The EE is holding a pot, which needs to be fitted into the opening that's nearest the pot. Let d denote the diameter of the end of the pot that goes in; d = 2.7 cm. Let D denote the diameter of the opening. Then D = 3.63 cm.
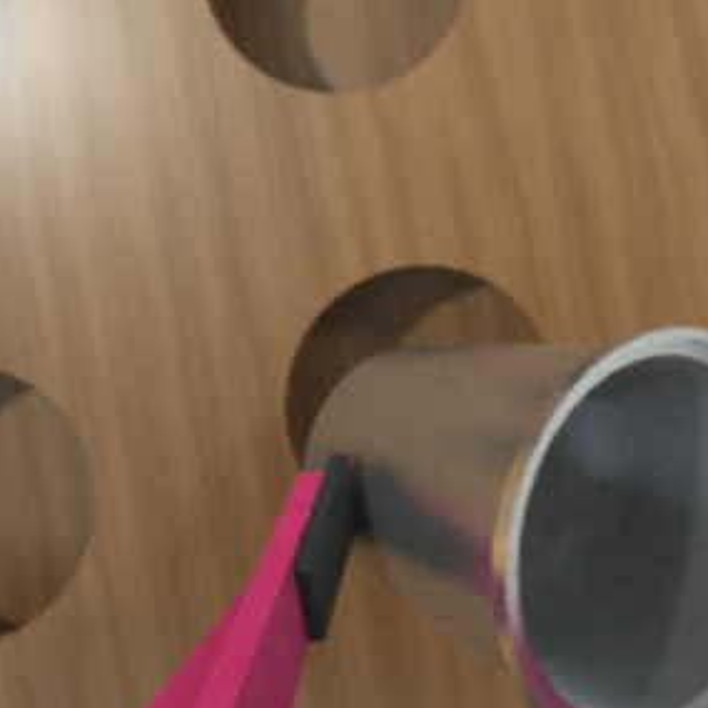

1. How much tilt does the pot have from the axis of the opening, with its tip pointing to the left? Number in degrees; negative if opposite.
35
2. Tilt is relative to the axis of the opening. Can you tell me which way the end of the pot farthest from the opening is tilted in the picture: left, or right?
Right
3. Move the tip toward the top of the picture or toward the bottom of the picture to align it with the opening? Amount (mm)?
Up, 5 mm
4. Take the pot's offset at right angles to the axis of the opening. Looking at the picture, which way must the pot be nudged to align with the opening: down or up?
Up
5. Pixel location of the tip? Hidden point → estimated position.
(409, 458)
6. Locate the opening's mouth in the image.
(421, 399)
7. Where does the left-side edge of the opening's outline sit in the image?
(284, 401)
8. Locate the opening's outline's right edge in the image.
(555, 397)
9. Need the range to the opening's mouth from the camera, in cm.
15.6 cm
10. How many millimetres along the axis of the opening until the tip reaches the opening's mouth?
Can't tell exactly from nearly end-on: roughly 12 to 29 mm. A side view would settle it.
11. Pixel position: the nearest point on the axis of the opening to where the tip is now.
(410, 420)
